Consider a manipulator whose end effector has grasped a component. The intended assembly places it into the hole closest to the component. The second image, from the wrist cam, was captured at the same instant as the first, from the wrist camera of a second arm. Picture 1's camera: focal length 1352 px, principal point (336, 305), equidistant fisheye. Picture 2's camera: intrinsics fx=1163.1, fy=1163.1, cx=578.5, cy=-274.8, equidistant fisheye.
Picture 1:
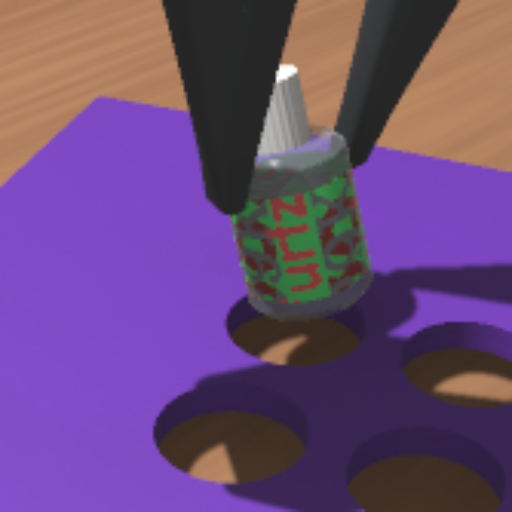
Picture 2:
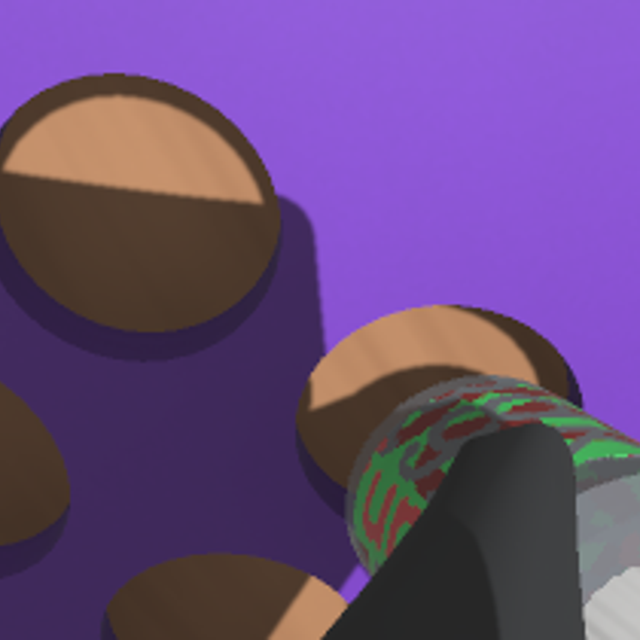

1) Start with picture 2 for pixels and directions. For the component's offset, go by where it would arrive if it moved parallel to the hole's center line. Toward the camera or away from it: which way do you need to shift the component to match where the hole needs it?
Toward
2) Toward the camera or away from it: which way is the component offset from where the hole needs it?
Away
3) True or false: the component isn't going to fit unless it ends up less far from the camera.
True
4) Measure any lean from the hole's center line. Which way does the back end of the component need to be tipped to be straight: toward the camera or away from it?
The back end needs to be tipped away from the camera.
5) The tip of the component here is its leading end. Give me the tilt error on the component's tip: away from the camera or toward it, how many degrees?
Away from the camera, 7°
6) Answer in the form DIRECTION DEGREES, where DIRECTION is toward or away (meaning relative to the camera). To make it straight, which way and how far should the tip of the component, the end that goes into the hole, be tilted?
toward 7
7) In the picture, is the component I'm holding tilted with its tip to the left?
Yes
